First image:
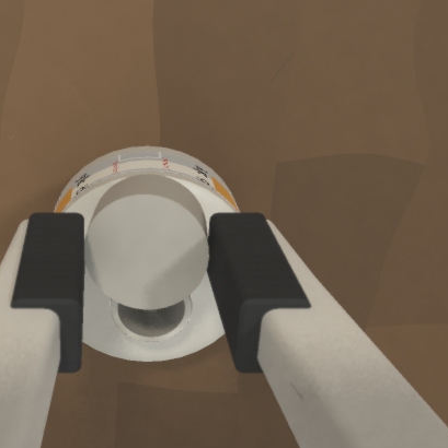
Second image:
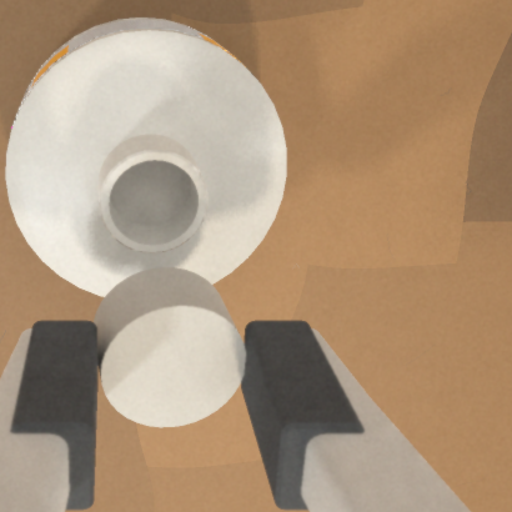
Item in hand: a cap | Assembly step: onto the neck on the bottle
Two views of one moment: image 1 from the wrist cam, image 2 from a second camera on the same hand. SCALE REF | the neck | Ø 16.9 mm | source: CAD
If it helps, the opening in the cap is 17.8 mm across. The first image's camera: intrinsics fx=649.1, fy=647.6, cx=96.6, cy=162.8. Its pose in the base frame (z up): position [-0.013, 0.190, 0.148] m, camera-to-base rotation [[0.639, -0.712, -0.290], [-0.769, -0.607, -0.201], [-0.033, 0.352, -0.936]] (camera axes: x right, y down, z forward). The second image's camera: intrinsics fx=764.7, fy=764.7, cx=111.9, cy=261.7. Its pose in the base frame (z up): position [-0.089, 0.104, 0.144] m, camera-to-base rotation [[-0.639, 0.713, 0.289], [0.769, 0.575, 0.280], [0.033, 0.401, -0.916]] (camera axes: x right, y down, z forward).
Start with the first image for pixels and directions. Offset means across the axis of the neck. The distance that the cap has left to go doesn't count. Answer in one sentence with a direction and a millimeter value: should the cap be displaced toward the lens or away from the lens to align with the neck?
It should be displaced 20 mm away from the lens.

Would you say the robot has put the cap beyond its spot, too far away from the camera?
No

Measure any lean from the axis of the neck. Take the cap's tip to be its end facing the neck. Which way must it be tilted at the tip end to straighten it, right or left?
left

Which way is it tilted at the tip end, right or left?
right

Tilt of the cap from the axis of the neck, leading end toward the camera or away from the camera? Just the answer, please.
away

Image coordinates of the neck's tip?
(151, 308)

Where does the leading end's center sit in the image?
(148, 227)

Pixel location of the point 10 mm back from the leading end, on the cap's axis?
(146, 249)

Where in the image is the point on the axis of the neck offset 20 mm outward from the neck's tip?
(156, 372)

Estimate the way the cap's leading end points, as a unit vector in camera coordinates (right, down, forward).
[0.13, -0.28, 0.95]

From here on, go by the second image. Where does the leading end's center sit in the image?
(159, 325)

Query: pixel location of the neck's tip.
(153, 203)

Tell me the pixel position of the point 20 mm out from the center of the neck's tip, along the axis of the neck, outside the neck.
(166, 254)

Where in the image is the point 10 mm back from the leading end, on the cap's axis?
(171, 361)

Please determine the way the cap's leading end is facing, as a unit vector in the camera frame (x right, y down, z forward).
[-0.13, -0.46, 0.88]

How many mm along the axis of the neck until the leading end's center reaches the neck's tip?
3 mm

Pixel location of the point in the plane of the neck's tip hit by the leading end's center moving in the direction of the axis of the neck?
(158, 317)

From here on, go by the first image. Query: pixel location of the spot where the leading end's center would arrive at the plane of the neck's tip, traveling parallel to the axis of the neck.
(148, 221)
